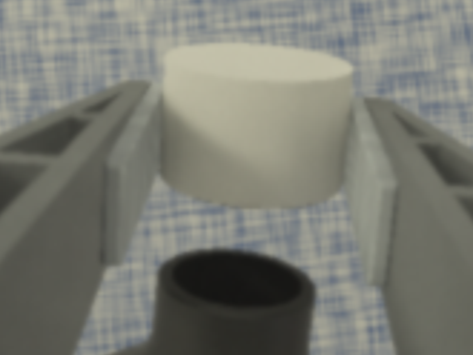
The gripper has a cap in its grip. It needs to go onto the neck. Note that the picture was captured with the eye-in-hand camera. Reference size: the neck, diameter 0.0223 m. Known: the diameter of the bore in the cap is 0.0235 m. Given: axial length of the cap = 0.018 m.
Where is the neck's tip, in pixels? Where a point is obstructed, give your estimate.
[237, 278]
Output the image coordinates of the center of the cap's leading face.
[250, 178]
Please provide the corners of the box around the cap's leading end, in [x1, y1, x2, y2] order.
[159, 151, 341, 210]
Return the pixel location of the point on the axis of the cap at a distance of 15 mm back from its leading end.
[257, 83]
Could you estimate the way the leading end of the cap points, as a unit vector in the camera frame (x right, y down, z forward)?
[-0.06, 0.97, 0.24]
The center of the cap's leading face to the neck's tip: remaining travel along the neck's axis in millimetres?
9.4 mm
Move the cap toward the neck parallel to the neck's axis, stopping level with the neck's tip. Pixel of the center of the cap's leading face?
[243, 235]
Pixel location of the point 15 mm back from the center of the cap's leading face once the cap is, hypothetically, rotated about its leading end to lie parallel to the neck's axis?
[261, 83]
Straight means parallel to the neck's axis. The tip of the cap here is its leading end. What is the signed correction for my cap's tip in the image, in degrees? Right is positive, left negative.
-2°
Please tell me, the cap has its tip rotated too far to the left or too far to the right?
Too far to the right.
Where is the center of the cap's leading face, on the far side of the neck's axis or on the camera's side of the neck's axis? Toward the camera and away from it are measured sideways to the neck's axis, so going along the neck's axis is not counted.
far side
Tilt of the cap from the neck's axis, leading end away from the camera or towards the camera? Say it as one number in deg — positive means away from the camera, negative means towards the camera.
1
